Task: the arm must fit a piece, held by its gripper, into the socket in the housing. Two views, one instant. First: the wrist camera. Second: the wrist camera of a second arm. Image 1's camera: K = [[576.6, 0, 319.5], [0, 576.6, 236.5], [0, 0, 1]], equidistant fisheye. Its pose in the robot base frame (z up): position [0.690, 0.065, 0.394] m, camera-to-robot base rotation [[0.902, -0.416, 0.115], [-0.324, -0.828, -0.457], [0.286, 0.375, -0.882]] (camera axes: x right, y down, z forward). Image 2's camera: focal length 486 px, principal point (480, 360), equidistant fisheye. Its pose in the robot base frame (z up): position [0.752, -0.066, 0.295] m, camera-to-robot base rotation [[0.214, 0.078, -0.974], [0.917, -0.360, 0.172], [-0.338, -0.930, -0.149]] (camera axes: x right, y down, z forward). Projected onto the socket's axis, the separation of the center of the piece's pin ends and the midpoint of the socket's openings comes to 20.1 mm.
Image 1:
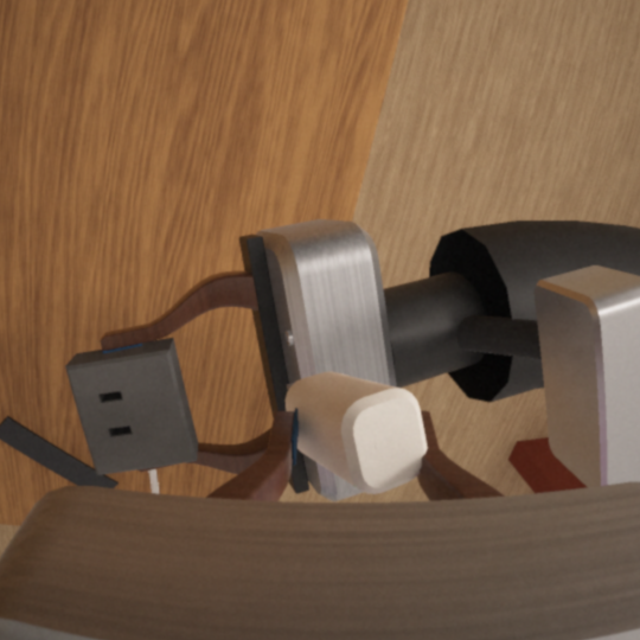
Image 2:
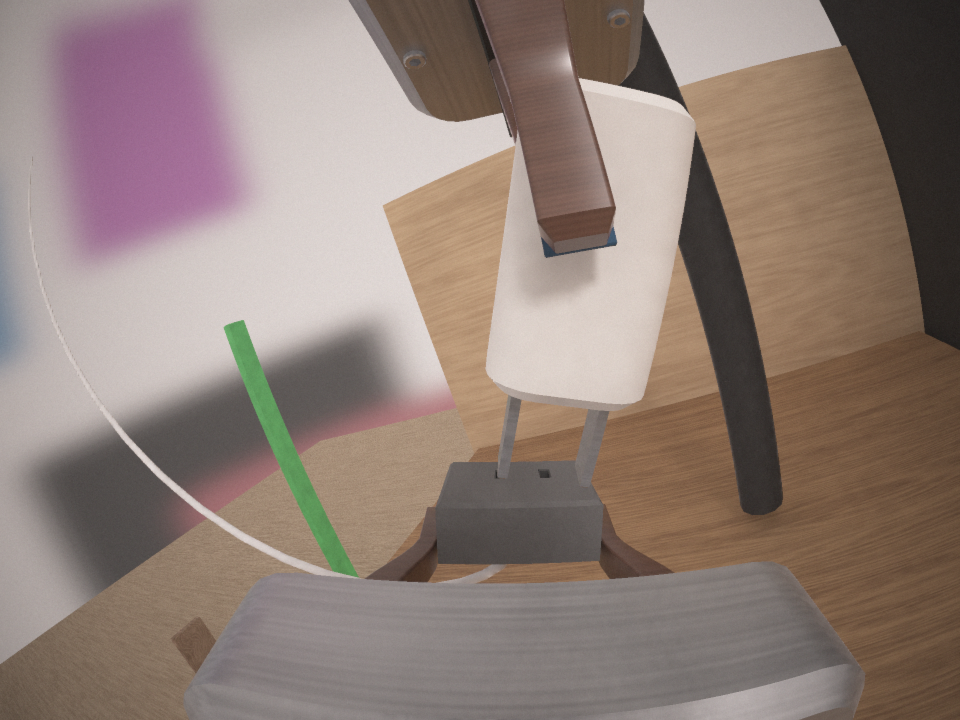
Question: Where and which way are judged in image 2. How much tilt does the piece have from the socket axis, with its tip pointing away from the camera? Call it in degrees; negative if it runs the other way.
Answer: 14

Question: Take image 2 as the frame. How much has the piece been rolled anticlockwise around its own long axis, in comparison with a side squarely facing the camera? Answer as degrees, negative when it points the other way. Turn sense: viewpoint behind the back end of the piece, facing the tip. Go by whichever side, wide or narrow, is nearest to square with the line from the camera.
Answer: 11

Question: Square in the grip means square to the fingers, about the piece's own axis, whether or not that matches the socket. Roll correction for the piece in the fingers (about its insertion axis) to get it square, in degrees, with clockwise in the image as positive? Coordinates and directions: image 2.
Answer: 13°

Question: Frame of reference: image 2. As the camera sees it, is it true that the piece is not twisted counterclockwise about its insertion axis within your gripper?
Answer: No

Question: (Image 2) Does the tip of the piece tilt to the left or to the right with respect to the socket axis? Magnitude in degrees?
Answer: 10° left

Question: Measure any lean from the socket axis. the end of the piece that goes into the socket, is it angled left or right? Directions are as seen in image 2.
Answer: left

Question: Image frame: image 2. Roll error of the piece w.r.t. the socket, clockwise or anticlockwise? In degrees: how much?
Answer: 1° anticlockwise

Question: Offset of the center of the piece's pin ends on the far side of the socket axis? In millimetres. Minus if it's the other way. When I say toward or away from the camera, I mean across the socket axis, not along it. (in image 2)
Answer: -60.8
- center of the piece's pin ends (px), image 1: (300, 404)
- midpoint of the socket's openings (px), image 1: (115, 414)
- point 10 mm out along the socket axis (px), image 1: (110, 425)
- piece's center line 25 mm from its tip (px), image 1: (333, 419)
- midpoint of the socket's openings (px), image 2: (522, 473)
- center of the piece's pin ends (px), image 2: (542, 473)
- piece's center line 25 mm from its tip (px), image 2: (573, 319)
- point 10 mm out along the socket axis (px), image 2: (522, 440)
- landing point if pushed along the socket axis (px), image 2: (539, 583)
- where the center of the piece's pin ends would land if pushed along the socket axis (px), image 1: (292, 382)

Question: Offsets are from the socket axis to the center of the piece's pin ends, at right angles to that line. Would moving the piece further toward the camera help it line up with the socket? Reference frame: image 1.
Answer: No

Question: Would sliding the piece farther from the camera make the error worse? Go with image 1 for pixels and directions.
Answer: No
